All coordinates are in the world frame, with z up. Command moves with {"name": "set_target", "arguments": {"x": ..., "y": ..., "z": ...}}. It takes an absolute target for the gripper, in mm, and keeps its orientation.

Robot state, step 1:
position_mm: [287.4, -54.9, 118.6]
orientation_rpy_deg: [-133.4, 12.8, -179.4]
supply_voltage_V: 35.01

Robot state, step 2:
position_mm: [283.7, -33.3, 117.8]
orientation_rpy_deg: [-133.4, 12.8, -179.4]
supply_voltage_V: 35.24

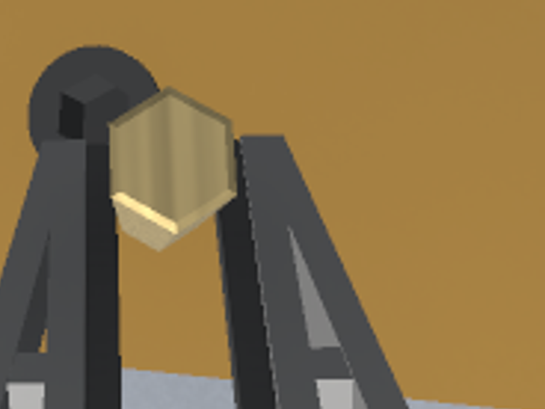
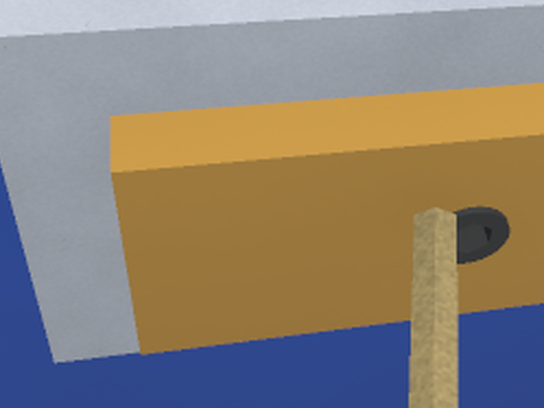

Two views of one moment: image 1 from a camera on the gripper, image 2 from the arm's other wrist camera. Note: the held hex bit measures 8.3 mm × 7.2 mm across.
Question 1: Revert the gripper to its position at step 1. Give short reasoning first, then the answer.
Now at [283.7, -33.3, 117.8]
Move by [3.7, -21.6, 0.8]
x: 283.7 + 3.7 = 287.4
y: -33.3 - 21.6 = -54.9
z: 117.8 + 0.8 = 118.6
Answer: {"name": "set_target", "arguments": {"x": 287.4, "y": -54.9, "z": 118.6}}
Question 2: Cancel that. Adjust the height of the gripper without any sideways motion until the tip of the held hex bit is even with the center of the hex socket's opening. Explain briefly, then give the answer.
Now at [283.7, -33.3, 117.8]
Move by [0.0, 0.0, -2.2]
x: 283.7 + 0.0 = 283.7
y: -33.3 + 0.0 = -33.3
z: 117.8 - 2.2 = 115.6
Answer: {"name": "set_target", "arguments": {"x": 283.7, "y": -33.3, "z": 115.6}}
